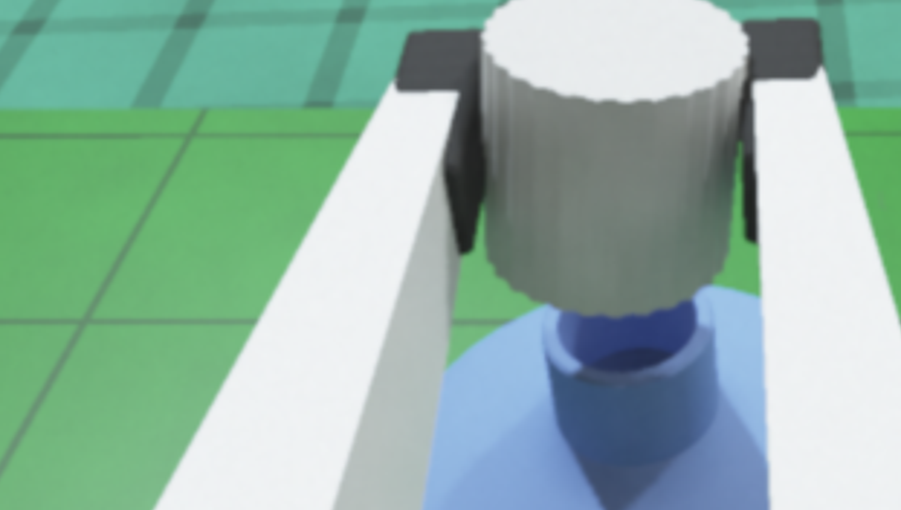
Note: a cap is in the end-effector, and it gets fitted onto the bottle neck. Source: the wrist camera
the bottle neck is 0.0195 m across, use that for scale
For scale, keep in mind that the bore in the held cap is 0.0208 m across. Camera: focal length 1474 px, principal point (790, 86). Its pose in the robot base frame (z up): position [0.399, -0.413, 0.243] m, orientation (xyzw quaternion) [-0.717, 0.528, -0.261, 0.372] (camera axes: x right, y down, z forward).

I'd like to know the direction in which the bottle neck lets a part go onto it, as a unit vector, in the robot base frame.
[0.00, 0.00, -1.00]

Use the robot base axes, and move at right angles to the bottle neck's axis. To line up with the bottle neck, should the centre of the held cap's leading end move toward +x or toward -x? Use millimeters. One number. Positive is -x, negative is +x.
-5.0

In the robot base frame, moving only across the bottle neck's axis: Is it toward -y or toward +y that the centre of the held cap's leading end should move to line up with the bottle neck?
+y

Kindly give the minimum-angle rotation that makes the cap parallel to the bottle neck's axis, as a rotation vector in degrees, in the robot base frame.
[-4, -9, 0]

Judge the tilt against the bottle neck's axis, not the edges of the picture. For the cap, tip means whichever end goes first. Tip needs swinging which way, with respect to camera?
Away from the camera.

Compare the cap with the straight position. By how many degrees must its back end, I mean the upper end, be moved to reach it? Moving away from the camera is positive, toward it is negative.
-6.5°

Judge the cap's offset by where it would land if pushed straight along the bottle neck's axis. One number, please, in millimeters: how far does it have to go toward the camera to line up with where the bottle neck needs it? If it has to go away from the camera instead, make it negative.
-5.0 mm

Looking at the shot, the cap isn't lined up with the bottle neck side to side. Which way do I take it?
Right

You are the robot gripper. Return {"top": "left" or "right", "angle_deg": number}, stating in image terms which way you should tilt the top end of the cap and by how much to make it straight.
{"top": "left", "angle_deg": 7.7}

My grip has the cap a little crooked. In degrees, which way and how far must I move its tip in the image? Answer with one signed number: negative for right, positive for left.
-7.7°

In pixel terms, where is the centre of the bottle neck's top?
(627, 320)

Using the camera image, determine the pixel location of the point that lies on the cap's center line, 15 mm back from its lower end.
(613, 116)

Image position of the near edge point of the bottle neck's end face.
(635, 383)

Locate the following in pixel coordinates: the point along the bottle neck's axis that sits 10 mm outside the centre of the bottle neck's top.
(620, 254)

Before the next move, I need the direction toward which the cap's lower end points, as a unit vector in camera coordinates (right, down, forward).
[-0.09, 0.88, 0.47]

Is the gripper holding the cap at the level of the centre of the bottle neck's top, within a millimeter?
no

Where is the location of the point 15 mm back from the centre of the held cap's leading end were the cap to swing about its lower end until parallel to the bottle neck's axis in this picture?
(593, 127)

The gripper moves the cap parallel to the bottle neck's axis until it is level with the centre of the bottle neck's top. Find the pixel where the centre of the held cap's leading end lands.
(621, 354)
